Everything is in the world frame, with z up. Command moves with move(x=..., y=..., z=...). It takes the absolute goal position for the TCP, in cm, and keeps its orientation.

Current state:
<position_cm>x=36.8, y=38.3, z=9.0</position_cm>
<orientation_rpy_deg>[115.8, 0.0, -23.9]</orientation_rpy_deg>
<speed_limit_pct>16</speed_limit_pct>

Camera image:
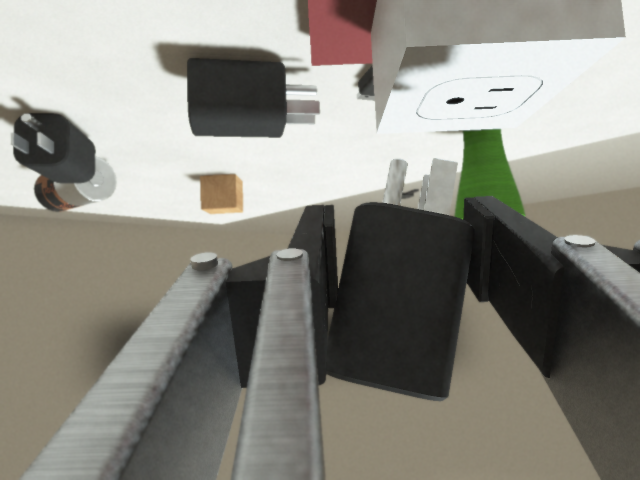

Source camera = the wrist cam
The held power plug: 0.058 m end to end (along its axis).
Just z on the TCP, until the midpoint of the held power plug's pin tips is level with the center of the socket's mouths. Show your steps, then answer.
Now at x=36.8, y=38.3, z=9.0
Move by x=0.0, y=0.0, z=-2.1
x: 36.8 + 0.0 = 36.8
y: 38.3 + 0.0 = 38.3
z: 9.0 - 2.1 = 6.9
Answer: move(x=36.8, y=38.3, z=6.9)
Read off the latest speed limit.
16%
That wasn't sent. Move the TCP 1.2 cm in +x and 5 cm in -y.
move(x=38.0, y=33.3, z=9.0)
